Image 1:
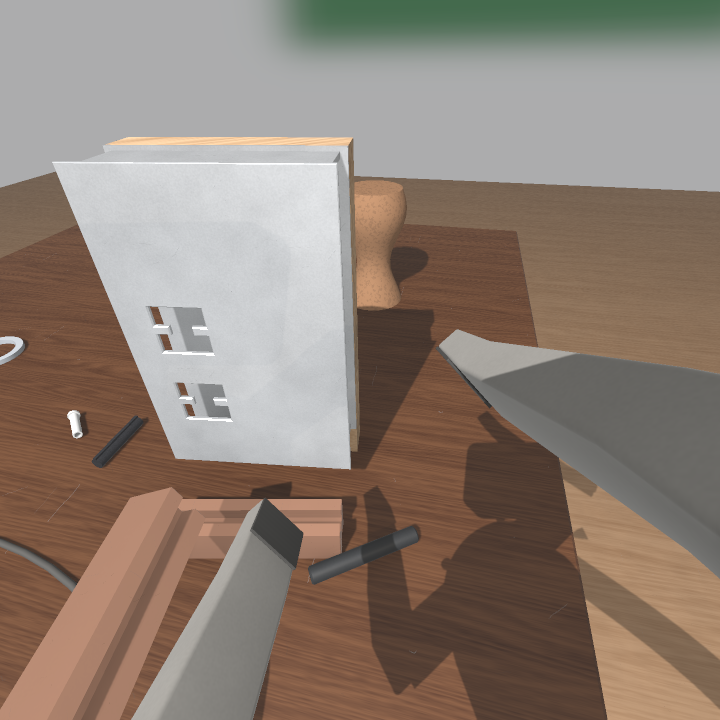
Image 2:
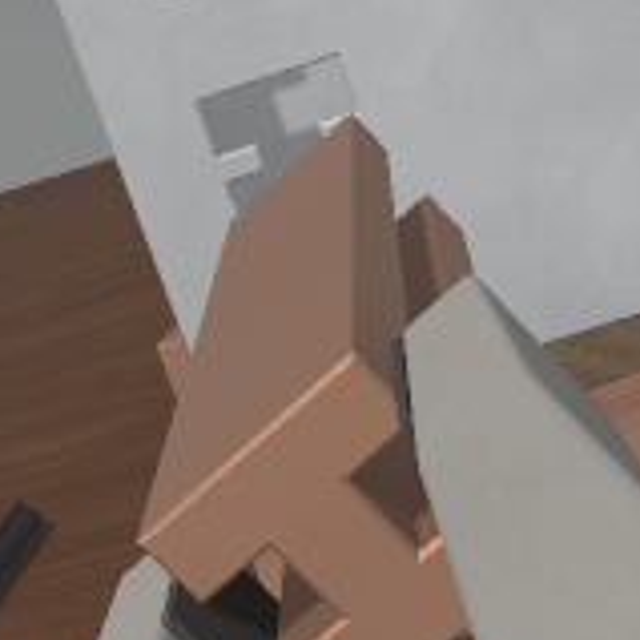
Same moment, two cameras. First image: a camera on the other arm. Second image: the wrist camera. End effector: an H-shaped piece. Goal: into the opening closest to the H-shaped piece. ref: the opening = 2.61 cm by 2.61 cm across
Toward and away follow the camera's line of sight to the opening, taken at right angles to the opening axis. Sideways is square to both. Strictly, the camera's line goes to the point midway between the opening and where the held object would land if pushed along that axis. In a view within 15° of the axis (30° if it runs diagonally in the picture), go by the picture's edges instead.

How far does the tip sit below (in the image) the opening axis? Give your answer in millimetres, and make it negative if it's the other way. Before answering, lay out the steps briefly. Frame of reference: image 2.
Tip at (346, 225), opening at (291, 147)
Gap along the axis ≈ 64.5 mm
Pushed straight in, it lands at (347, 136)
Its miss has a component of 11.0 px toward the top of the picture
Scale that way ≈ 5.48 px/mm
Offset = 11.0 / 5.48 = 2.0 mm
Final answer: -2.0
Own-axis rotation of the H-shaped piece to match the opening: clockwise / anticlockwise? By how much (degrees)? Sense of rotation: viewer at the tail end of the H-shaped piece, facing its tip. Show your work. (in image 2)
Across its tip, its midline runs from (289, 276) to (404, 173)
Matched to the opening, that would run from (272, 250) to (421, 201)
So it's rolled about 24° anticlockwise
Final answer: 24° clockwise
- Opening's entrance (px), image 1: (203, 402)
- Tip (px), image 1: (169, 507)
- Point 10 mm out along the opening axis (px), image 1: (196, 415)
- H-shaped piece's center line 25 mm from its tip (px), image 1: (139, 564)
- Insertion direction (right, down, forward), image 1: [0.09, -0.59, 0.80]
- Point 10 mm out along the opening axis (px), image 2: (289, 159)
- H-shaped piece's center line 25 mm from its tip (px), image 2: (346, 275)
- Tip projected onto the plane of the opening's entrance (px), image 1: (221, 405)
